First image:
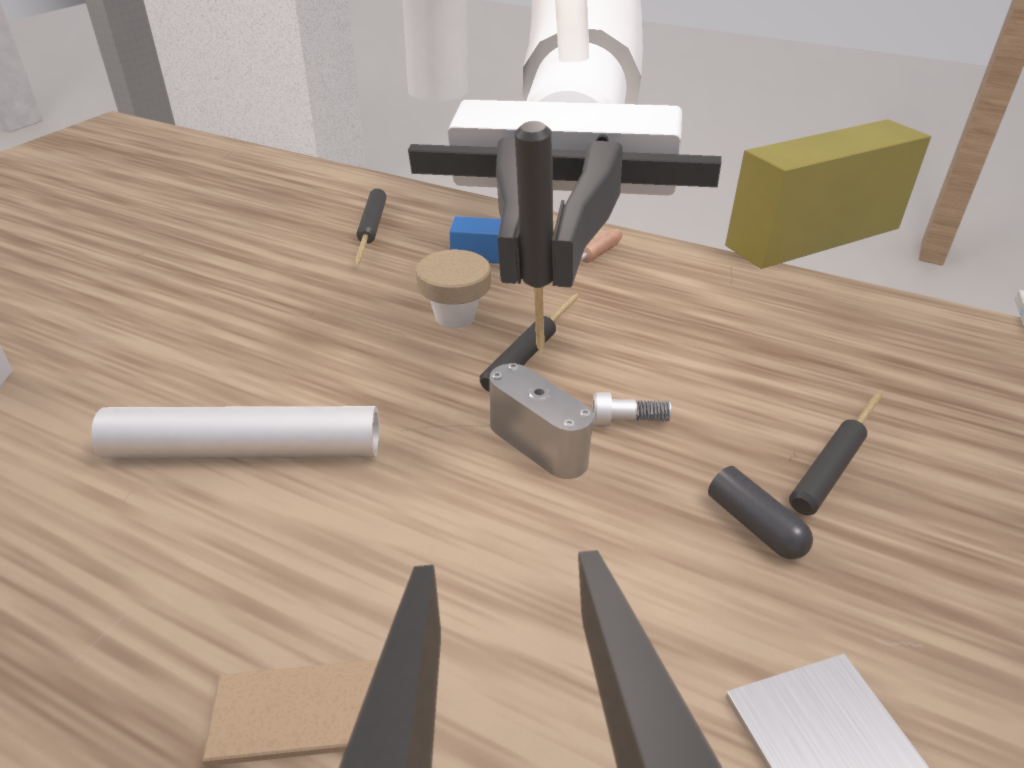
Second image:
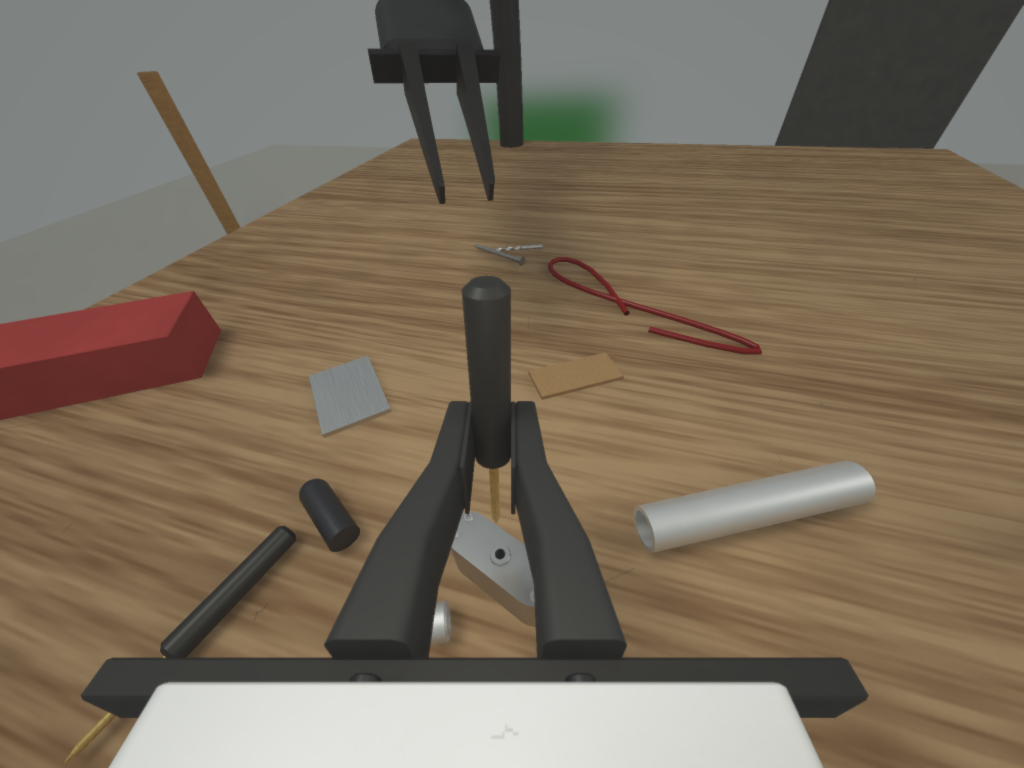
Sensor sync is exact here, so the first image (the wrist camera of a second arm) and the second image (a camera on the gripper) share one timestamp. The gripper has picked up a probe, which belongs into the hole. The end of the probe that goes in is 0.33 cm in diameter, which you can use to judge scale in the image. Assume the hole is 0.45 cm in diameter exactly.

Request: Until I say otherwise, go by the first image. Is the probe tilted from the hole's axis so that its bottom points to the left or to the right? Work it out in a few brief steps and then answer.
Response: Bottom at (540, 353)
50 mm back along its center line: (537, 250)
If it were straight, that would be at (545, 242)
The difference has a component of 7.9 px to the left
At about 2.76 px/mm, that's 7.9 / 2.76 = 2.9 mm
Its rear end leans asin(2.9 / 50) = 3° that way, so its bottom points to the right
=> right
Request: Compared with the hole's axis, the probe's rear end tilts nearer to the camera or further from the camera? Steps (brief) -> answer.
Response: Bottom at (540, 353)
50 mm back along its center line: (537, 250)
If it were straight, that would be at (545, 242)
The difference has a component of 8.0 px nearer to the camera
At about 1.31 px/mm, that's 8.0 / 1.31 = 6.1 mm
Its rear end leans asin(6.1 / 50) = 7° that way, so its bottom points further from the camera
=> nearer
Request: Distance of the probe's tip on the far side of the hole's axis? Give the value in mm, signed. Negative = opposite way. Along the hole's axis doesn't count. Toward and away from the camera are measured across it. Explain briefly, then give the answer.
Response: The first image: bottom at (540, 353), hole at (539, 392)
The second image: bottom at (496, 523), hole at (500, 553)
Let g be the gap along the axis, d the offset away from the first image's camera, and s the offset to the right in the first image
s ≈ -0.1 mm
In the first image it looks 15.7 mm out along the axis: 0.78 g + 0.62 d = 15.7
In the second image it looks 11.0 mm out along the axis: 0.38 g - 0.92 d + 0.05 s = 11.0
Solving: g = 22.3 mm, d = -2.7 mm
=> -2.7
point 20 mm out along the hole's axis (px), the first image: (541, 353)
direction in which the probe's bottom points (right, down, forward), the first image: [0.05, 0.71, 0.70]
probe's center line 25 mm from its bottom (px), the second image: (494, 481)
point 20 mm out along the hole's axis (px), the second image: (496, 532)
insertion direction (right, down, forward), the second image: [0.04, 0.72, 0.69]
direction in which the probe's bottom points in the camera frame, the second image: [0.00, 0.80, 0.60]
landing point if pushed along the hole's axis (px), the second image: (499, 547)
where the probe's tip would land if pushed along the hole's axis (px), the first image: (538, 395)
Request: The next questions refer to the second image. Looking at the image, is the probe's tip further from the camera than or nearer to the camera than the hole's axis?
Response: further
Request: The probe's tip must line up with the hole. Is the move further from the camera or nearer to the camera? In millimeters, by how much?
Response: nearer, 2.7 mm
